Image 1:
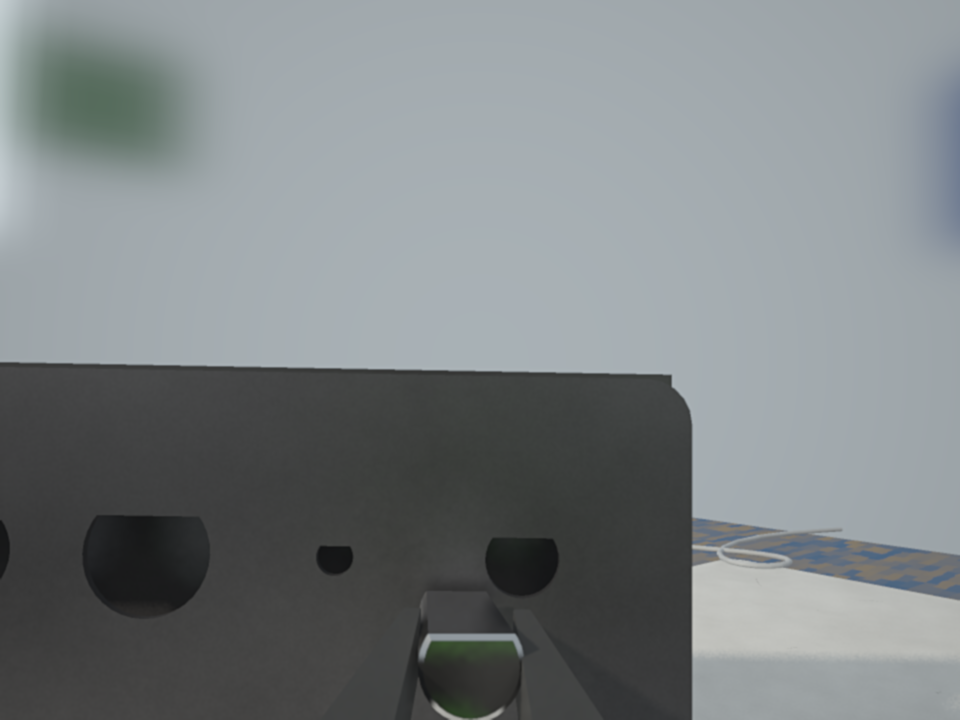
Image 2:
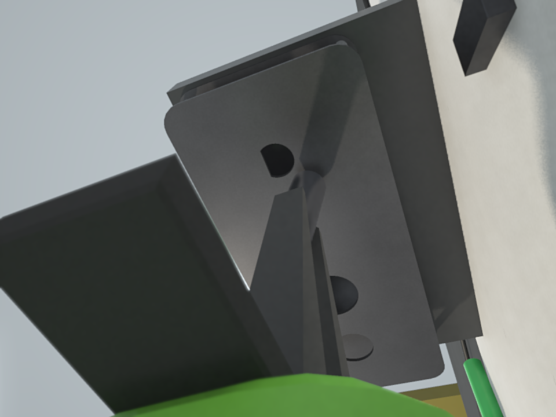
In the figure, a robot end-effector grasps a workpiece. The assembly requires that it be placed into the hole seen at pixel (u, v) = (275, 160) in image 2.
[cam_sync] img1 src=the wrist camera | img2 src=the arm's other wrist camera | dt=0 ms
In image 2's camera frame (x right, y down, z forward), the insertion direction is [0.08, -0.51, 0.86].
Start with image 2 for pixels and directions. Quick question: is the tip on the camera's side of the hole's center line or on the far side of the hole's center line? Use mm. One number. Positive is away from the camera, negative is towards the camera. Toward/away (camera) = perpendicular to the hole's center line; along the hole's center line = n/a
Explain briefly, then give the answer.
Image 2: tip at (308, 186), hole at (275, 160)
Image 1: tip at (455, 612), hole at (522, 560)
Let g be the gap along the axis, d the offset away from image 2's camera, and s the offset to the right in image 2
s ≈ 14.0 mm
In image 2 it looks 7.2 mm out along the axis: 0.42 g + 0.9 d - 0.09 s = 7.2
In image 1 it looks 5.4 mm out along the axis: 0.21 g - 0.68 d + 0.7 s = 5.4
Solving: g = 3.8 mm, d = 7.6 mm
Answer: +7.6
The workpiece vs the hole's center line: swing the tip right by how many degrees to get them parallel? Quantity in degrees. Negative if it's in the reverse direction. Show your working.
Tip at (308, 186)
10 mm back along its center line: (304, 197)
If it were straight, that would be at (308, 198)
The difference has a component of 3.7 px left
At about 2.64 px/mm, that's 3.7 / 2.64 = 1.4 mm
Its rear end leans asin(1.4 / 10) = 8° that way, so its tip points right
Answer: -8
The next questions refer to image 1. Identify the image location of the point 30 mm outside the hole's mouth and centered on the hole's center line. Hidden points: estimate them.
(535, 600)
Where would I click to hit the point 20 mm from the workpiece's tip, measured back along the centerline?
(461, 631)
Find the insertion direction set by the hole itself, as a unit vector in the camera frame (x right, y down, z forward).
[-0.01, 0.06, 1.00]
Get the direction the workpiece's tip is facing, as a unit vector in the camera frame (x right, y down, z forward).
[-0.08, 0.19, 0.98]
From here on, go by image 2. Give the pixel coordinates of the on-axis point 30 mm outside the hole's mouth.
(268, 197)
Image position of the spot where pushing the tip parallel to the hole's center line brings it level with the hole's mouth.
(308, 181)
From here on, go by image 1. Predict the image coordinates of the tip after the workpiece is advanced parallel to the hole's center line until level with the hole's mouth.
(456, 607)
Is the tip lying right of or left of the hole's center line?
Left
